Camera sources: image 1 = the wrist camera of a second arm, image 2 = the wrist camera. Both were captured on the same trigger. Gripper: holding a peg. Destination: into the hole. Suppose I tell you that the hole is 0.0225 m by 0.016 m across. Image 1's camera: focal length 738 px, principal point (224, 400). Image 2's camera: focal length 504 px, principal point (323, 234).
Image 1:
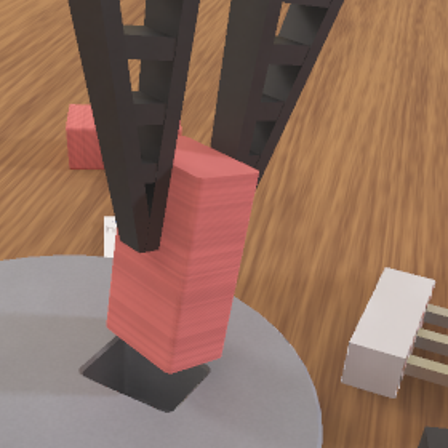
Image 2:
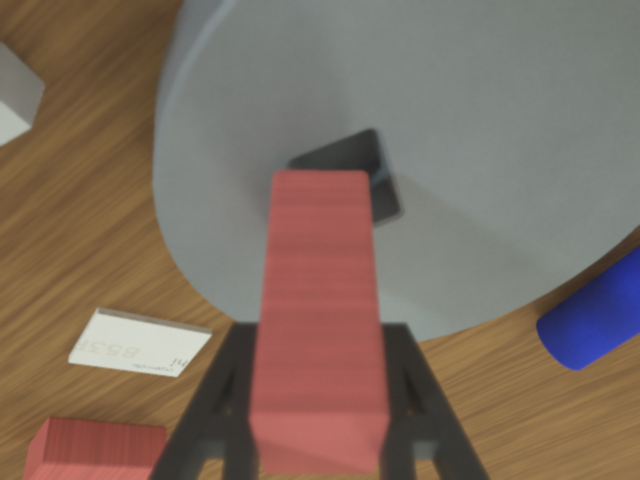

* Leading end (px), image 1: (163, 340)
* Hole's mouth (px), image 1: (145, 370)
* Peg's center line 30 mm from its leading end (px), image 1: (184, 205)
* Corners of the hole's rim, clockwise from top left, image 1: (79, 371), (123, 332), (210, 368), (169, 412)
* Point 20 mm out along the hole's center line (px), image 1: (143, 291)
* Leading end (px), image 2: (320, 217)
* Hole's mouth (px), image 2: (349, 191)
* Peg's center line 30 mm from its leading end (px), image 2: (319, 376)
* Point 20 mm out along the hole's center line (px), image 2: (380, 276)
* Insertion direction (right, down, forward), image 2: [-0.20, -0.71, 0.67]
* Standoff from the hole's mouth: 3.8 mm
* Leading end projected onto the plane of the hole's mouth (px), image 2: (316, 202)
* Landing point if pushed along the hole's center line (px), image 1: (163, 354)
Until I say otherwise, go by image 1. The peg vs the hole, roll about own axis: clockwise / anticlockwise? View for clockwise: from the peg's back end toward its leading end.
Clockwise
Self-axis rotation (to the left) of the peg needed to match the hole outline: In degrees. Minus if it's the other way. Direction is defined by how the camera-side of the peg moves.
-18
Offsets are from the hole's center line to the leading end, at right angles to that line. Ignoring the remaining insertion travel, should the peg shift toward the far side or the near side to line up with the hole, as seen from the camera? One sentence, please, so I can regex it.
It should shift toward the near side.
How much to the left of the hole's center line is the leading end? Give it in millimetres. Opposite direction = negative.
-3.9
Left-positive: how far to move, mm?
3.9 mm
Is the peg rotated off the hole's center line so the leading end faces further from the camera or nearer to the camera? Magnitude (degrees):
Nearer, 9 degrees
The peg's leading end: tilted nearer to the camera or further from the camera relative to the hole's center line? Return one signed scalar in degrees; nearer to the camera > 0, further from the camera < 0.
+9
